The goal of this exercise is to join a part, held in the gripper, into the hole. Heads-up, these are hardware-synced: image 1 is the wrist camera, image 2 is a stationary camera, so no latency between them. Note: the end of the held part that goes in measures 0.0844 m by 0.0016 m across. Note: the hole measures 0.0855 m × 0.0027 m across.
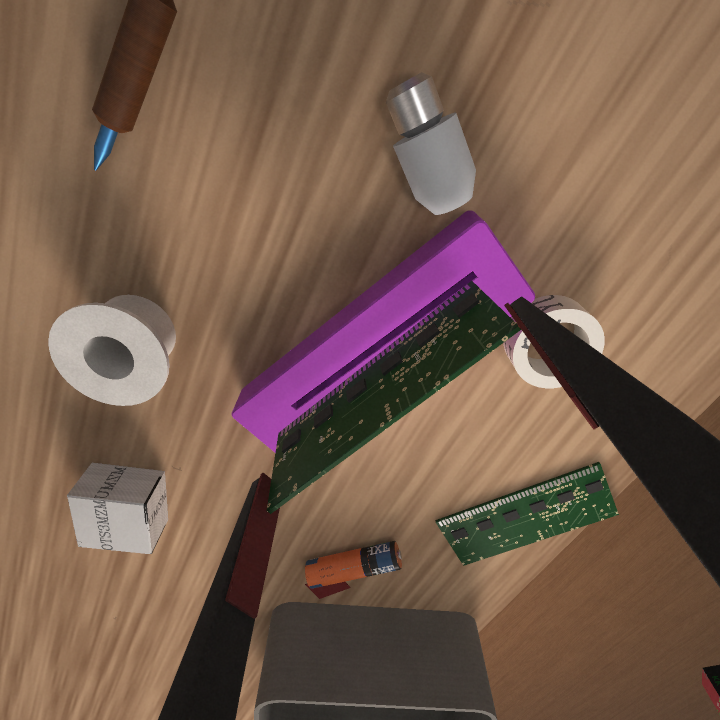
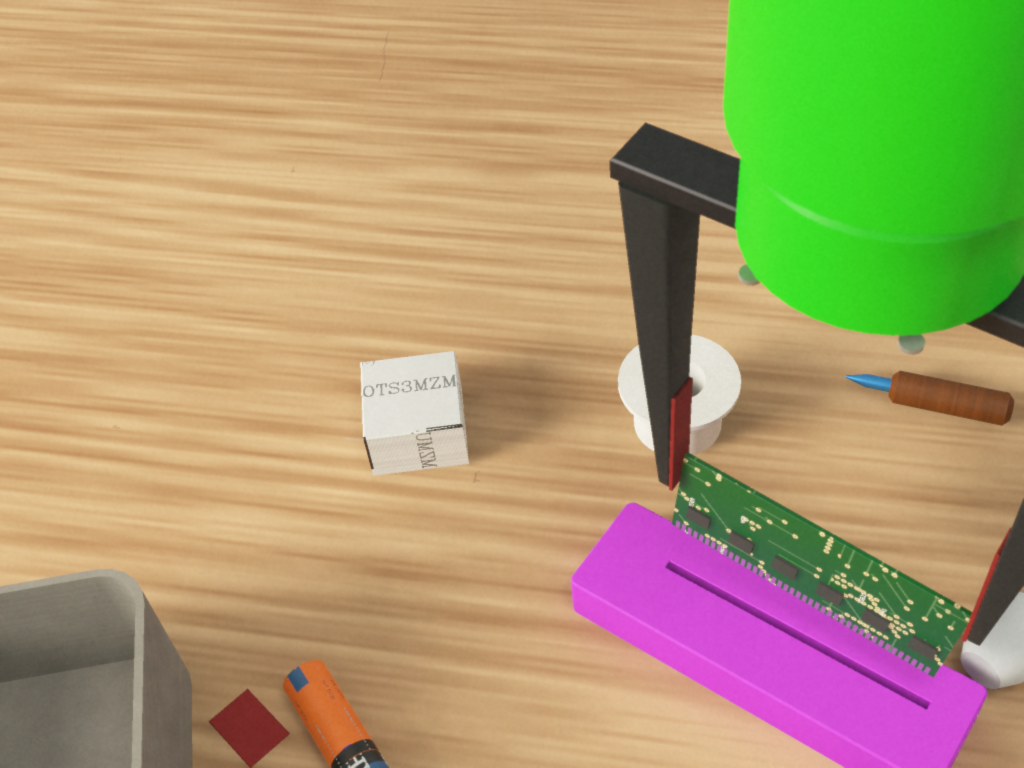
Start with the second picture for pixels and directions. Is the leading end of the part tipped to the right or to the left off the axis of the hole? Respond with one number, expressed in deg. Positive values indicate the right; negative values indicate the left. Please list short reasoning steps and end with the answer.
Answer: Leading end at (798, 596)
30 mm back along its center line: (817, 546)
If it were straight, that would be at (809, 540)
The difference has a component of 9.7 px to the right
At about 3.82 px/mm, that's 9.7 / 3.82 = 2.5 mm
Its back end leans asin(2.5 / 30) = 5° that way, so its leading end points to the left
Final answer: -5
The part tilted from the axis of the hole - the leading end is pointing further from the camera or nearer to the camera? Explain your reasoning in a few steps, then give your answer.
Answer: Leading end at (798, 596)
30 mm back along its center line: (817, 546)
If it were straight, that would be at (809, 540)
The difference has a component of 3.9 px nearer to the camera
At about 3.13 px/mm, that's 3.9 / 3.13 = 1.2 mm
Its back end leans asin(1.2 / 30) = 2° that way, so its leading end points further from the camera
Final answer: further
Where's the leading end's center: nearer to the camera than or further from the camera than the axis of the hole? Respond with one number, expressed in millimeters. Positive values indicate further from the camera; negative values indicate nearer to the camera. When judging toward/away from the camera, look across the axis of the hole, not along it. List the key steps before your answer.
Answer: The second picture: leading end at (798, 596), hole at (792, 631)
The first picture: leading end at (370, 362), hole at (377, 346)
Let g be the gap along the axis, d the offset away from the second picture's camera, and s the offset to the right in the second picture
s ≈ -0.1 mm
In the second picture it looks 10.2 mm out along the axis: 0.49 g + 0.87 d = 10.2
In the first picture it looks 5.4 mm out along the axis: 0.46 g - 0.51 d - 0.73 s = 5.4
Solving: g = 15.1 mm, d = 3.2 mm
Final answer: 3.2
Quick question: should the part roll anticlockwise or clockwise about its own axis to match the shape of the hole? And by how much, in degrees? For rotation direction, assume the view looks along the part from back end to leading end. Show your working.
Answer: Across its leading end, its midline runs from (678, 526) to (927, 672)
Matched to the hole, that would run from (678, 526) to (927, 672)
So it's rolled about 0°
Final answer: 0°
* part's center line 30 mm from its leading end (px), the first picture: (380, 410)
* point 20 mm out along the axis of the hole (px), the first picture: (378, 373)
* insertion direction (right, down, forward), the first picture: [0.00, -0.49, 0.87]
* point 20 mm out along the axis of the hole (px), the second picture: (798, 597)
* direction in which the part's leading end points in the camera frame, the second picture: [0.01, 0.58, 0.82]
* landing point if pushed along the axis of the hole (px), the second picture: (794, 622)
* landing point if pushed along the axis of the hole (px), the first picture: (369, 342)
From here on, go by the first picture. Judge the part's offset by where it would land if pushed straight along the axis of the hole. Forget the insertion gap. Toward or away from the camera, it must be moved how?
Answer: Away from the camera
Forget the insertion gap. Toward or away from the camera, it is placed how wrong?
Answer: Too much toward the camera
